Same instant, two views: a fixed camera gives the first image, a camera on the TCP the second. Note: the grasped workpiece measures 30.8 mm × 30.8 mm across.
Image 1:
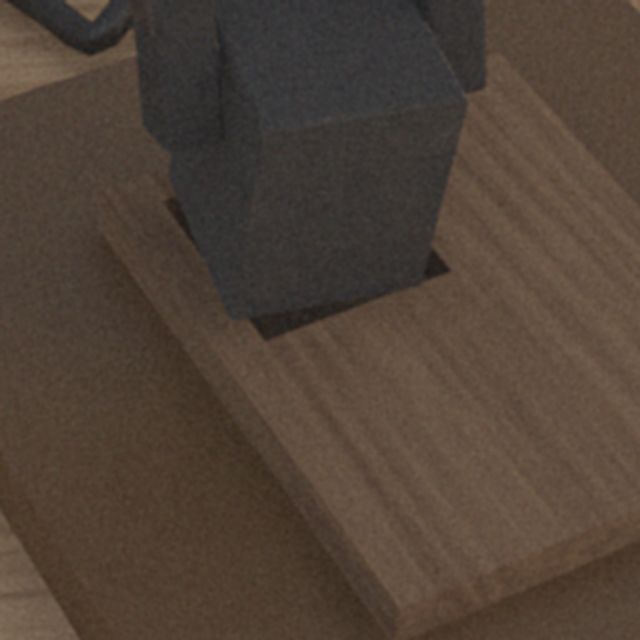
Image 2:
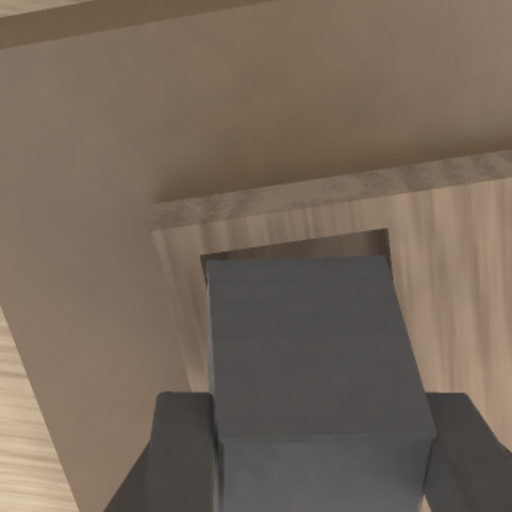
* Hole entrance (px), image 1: [305, 236]
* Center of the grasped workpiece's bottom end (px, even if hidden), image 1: [291, 233]
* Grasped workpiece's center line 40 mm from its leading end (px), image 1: [329, 42]
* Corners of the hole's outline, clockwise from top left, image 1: [161, 201], [343, 137], [452, 271], [264, 341]
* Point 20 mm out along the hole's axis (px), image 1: [315, 141]
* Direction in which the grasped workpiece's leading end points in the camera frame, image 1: [-0.08, 0.61, 0.79]
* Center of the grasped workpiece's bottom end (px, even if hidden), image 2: [291, 320]
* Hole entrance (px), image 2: [304, 314]
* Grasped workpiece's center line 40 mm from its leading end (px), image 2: [320, 503]
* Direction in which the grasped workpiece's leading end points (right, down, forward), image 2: [-0.02, -0.60, 0.80]
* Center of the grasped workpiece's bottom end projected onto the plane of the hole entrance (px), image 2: [290, 315]
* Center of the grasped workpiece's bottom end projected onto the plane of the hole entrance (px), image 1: [291, 240]
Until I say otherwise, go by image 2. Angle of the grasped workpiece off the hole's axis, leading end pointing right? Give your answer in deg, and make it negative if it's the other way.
-2.2
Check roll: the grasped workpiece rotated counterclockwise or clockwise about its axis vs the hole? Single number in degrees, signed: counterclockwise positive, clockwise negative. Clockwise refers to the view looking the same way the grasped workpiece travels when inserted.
-10.0
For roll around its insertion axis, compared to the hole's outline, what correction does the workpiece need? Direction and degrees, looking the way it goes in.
Counterclockwise 10.0°
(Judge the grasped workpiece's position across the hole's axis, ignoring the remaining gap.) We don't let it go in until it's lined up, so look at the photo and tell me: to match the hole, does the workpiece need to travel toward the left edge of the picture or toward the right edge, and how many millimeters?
Toward the right edge, 2.5 mm
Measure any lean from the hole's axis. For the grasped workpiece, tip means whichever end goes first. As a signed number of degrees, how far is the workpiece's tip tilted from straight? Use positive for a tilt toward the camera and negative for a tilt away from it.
+3.2°
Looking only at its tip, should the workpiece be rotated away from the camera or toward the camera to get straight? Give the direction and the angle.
Away from the camera, 3.2°
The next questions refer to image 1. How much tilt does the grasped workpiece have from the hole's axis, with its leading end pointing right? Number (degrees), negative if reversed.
-3.5
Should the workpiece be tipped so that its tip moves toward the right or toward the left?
Its tip should move toward the right.
